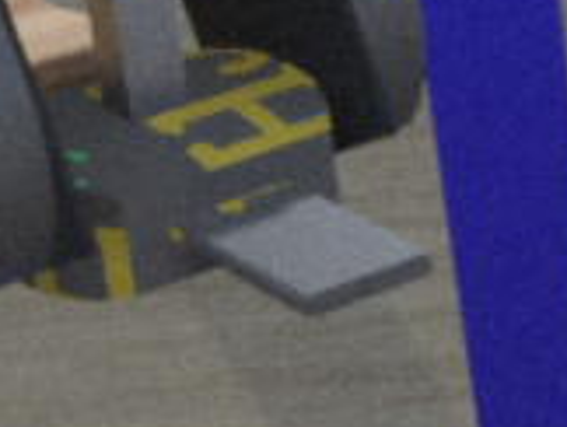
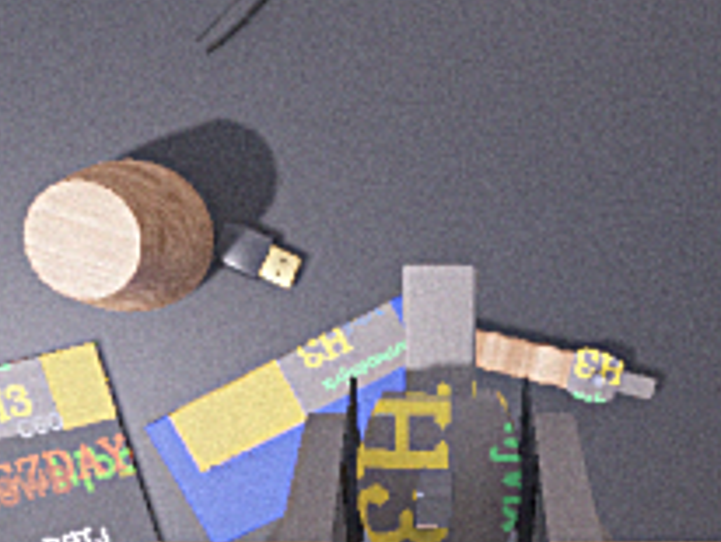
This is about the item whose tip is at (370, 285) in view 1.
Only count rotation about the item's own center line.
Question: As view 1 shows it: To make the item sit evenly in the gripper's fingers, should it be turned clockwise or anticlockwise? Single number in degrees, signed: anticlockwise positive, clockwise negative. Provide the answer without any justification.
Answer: 3

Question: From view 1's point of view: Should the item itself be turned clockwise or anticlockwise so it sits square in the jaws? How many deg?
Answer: anticlockwise, 3 deg

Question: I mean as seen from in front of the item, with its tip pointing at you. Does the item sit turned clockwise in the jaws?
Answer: yes
